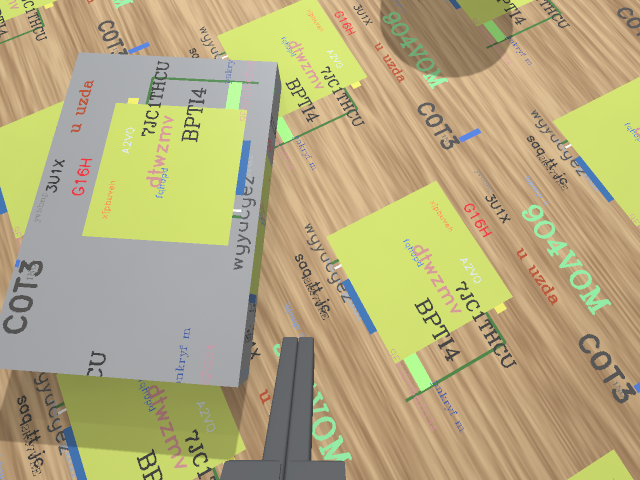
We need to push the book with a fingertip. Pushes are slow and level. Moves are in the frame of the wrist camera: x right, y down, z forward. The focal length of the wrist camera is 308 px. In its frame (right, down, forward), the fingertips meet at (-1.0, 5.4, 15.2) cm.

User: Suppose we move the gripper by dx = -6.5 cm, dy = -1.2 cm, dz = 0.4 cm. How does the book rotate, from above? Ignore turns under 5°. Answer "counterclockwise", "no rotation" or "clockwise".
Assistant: clockwise

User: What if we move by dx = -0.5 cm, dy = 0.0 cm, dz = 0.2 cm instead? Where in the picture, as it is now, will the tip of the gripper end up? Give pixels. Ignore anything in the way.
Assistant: (289, 347)

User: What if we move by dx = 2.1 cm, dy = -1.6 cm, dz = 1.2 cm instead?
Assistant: (339, 310)

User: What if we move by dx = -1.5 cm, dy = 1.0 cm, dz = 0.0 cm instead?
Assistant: (268, 369)
